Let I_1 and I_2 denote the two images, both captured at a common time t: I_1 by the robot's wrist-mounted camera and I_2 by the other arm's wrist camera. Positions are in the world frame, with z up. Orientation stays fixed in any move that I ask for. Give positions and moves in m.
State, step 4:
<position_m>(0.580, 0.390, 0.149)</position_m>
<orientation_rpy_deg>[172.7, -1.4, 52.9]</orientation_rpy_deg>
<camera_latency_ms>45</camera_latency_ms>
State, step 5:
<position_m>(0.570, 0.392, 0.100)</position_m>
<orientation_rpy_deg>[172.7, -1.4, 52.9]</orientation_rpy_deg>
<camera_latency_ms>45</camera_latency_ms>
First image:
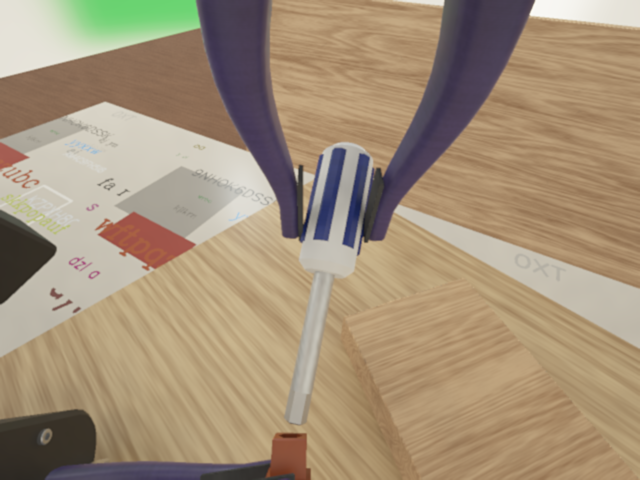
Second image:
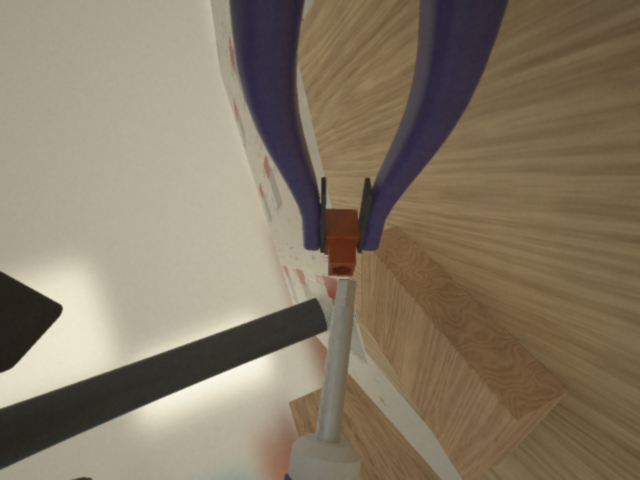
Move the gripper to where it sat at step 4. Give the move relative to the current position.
(0.010, -0.002, 0.049)
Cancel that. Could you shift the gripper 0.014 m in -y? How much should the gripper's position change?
(0.000, -0.014, 0.000)
